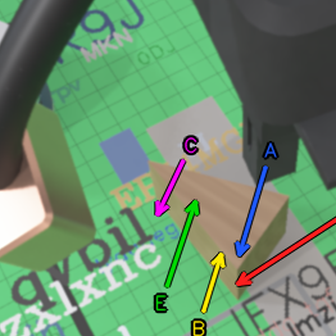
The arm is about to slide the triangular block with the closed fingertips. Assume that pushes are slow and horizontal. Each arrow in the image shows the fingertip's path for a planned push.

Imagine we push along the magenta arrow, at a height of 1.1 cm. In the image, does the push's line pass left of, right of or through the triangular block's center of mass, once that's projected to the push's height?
Left of it

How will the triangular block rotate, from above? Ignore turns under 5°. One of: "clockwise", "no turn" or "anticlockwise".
anticlockwise
